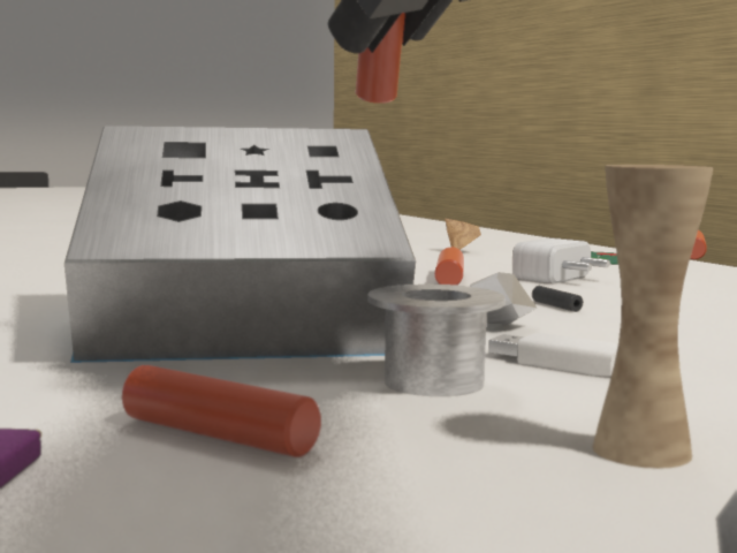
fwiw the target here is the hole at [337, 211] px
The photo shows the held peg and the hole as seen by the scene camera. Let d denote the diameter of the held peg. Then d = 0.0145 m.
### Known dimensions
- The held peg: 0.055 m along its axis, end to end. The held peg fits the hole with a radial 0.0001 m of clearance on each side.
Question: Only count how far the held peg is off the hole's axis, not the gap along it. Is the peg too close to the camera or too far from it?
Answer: Too far
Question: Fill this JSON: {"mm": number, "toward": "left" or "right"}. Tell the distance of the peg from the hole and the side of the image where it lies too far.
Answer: {"mm": 11, "toward": "right"}
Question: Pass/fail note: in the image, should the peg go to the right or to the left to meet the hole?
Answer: To the left
